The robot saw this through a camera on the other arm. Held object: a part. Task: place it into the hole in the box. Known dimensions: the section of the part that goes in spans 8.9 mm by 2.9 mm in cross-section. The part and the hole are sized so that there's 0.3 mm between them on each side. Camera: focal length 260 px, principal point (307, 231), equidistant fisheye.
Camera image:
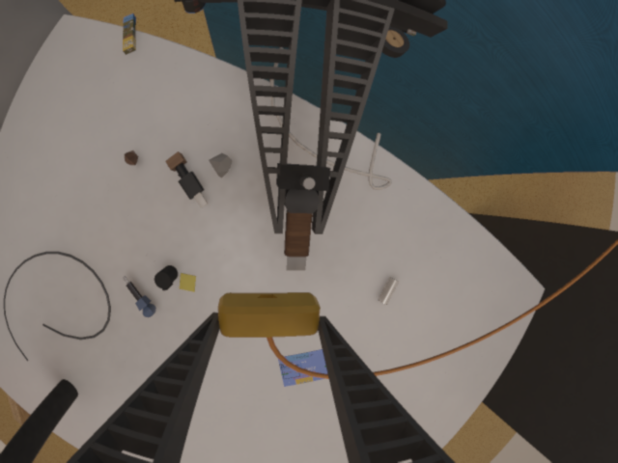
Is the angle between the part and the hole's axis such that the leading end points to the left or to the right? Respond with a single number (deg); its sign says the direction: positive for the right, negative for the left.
0.0
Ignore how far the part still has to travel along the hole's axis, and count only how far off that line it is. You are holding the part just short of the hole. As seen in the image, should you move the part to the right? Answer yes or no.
No
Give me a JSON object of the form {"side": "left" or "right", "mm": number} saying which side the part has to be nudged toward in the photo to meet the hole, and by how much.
{"side": "left", "mm": 12.7}
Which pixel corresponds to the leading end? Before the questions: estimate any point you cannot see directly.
(295, 269)
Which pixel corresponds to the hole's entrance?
(267, 296)
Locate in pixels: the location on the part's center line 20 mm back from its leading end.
(298, 227)
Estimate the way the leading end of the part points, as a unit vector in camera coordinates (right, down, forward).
[-0.07, 0.96, 0.28]
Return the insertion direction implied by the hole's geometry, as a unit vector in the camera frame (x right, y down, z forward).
[-0.07, 0.96, 0.28]
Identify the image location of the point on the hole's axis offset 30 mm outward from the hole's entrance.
(268, 236)
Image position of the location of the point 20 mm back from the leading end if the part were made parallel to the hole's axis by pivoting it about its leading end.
(298, 227)
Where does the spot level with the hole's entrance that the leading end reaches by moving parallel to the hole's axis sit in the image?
(293, 295)
